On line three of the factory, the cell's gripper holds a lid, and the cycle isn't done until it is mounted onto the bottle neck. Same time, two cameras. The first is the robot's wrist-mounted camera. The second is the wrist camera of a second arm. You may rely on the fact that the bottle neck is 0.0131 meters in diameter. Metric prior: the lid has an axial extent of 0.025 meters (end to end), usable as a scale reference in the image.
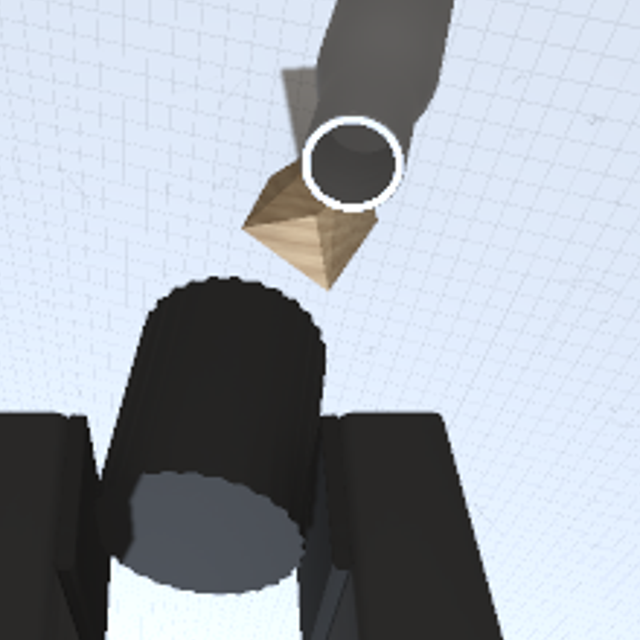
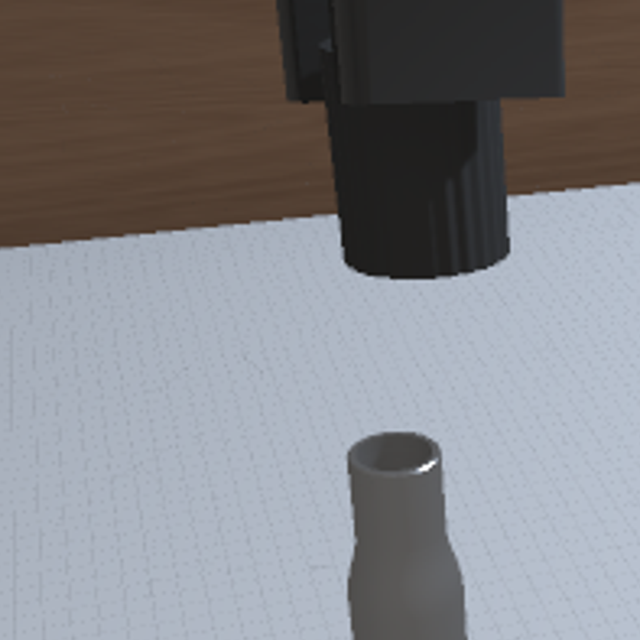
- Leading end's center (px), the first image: (233, 352)
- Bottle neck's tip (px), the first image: (351, 165)
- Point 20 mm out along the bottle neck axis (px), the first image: (324, 268)
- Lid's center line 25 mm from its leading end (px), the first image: (196, 537)
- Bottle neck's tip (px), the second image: (394, 452)
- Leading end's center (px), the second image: (427, 254)
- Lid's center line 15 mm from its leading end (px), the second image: (416, 130)
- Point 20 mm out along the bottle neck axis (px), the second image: (382, 317)
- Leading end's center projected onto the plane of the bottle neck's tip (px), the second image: (441, 471)
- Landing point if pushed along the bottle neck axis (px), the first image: (287, 189)
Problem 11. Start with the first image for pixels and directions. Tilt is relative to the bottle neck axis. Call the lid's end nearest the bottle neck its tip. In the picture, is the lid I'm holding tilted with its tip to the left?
Yes
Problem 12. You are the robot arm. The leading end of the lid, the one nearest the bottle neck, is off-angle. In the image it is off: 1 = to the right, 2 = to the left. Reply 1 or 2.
2
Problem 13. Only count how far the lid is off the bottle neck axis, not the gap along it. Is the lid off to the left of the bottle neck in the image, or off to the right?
It's off to the left.
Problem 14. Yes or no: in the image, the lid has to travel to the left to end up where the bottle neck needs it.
No
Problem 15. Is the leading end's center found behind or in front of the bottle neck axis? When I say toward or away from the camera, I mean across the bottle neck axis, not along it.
Behind
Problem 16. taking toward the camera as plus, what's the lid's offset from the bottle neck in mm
-6 mm
